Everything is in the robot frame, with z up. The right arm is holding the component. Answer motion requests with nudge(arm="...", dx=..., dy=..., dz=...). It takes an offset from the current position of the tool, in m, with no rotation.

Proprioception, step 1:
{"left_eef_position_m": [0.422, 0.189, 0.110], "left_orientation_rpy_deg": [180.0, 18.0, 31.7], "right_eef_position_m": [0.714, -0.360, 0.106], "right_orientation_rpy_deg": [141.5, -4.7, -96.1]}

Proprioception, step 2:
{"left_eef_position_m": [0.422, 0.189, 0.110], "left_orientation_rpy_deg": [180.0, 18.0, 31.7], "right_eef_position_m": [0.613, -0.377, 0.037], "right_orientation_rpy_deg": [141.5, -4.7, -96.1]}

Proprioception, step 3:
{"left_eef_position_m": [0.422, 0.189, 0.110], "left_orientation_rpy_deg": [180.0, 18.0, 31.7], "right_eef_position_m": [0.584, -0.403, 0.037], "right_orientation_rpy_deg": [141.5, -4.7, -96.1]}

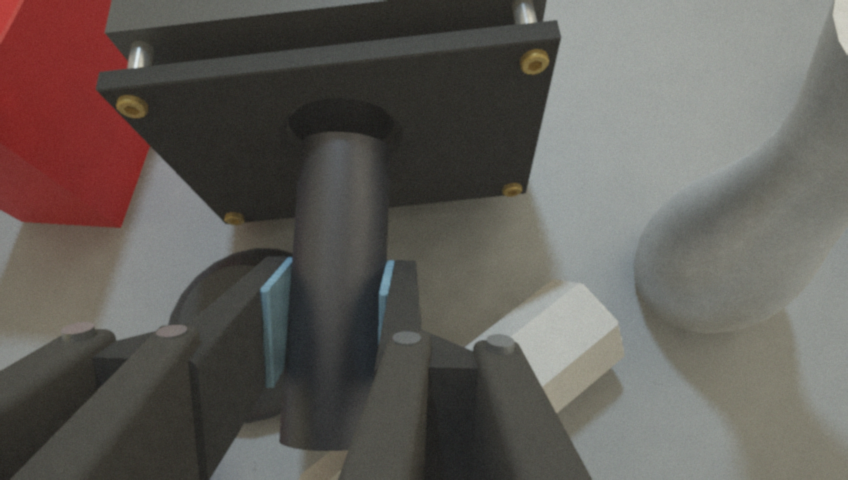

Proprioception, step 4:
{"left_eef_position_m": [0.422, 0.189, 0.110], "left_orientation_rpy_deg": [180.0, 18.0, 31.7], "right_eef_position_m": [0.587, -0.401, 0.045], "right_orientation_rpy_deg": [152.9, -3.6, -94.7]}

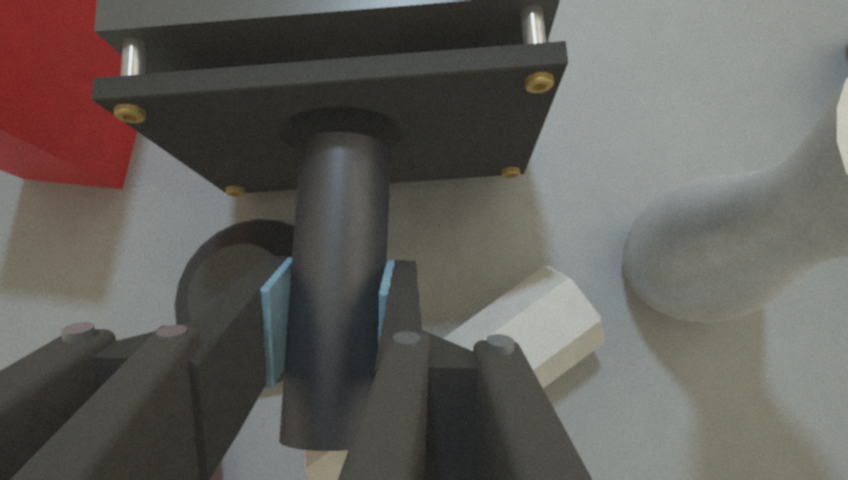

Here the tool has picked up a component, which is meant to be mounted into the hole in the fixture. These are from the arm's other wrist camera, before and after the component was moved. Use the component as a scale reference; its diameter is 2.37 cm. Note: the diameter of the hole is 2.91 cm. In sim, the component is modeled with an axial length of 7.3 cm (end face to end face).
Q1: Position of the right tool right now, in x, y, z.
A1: [0.587, -0.401, 0.045]

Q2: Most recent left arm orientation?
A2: [180.0, 18.0, 31.7]
